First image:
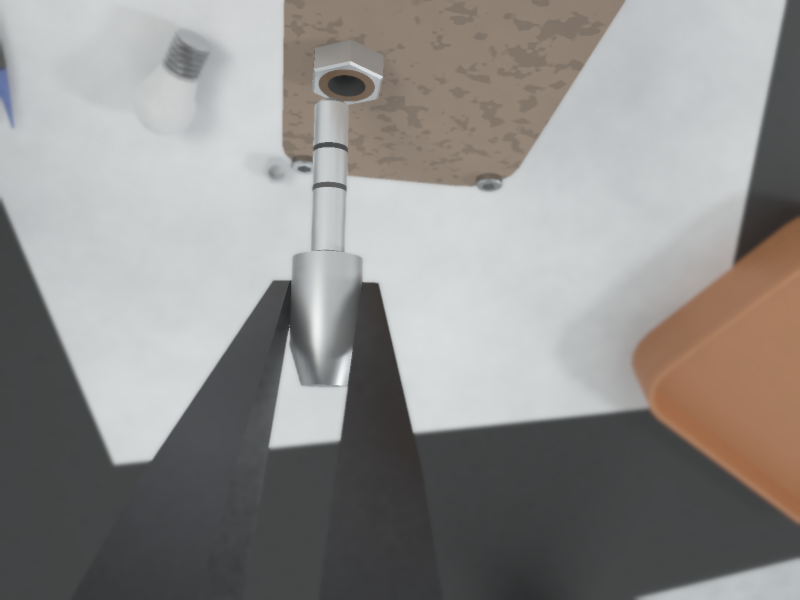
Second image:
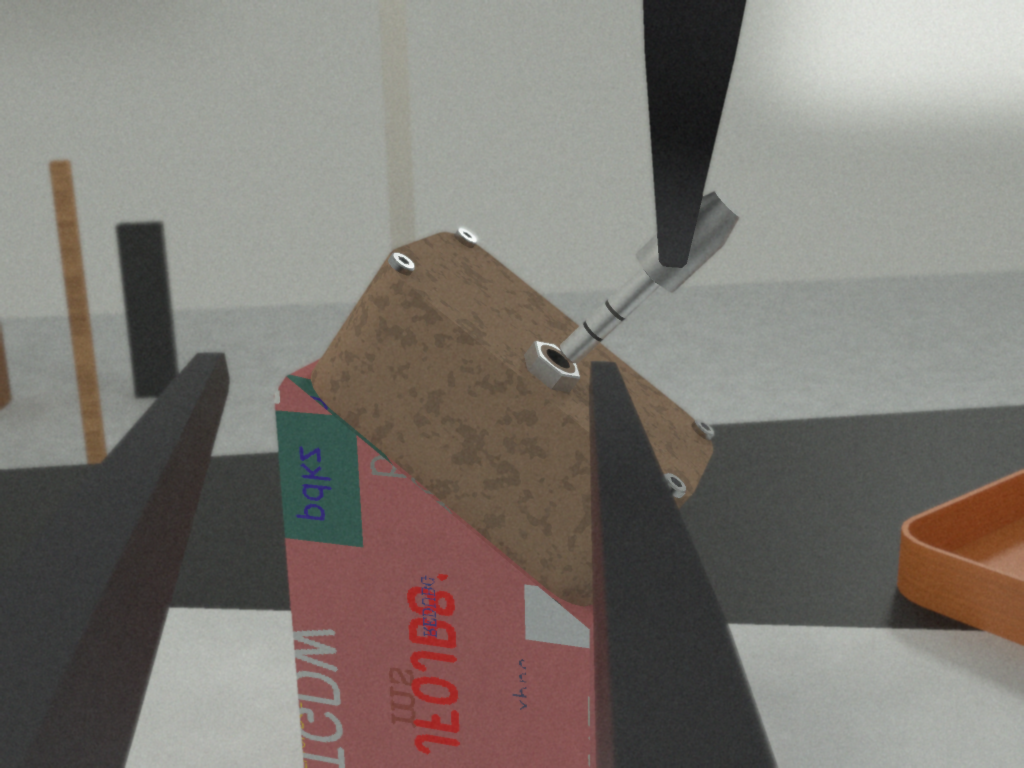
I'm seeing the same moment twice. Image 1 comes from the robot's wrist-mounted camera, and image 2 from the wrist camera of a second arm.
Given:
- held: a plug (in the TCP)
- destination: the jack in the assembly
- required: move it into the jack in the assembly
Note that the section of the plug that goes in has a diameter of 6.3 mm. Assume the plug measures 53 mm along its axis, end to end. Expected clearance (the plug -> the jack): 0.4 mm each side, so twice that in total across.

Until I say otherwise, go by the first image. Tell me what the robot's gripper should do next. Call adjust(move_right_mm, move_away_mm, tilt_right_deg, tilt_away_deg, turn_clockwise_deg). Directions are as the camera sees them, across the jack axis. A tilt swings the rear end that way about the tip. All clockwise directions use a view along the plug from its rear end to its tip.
adjust(2.6, -1.4, -2, -8, 0)
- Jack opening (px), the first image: x=346, y=85
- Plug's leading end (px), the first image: x=331, y=102
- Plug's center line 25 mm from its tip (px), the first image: x=328, y=232
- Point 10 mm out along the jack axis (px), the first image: x=343, y=133
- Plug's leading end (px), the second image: x=566, y=356
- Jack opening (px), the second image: x=558, y=358
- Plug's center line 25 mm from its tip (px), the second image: x=639, y=286
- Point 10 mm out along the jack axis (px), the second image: x=581, y=328
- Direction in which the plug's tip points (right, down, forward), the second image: [-0.67, 0.64, 0.37]
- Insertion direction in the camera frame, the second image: [-0.55, 0.73, 0.40]
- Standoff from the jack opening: 3 mm
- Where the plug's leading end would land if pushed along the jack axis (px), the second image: x=559, y=365
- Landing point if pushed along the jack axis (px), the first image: x=332, y=88
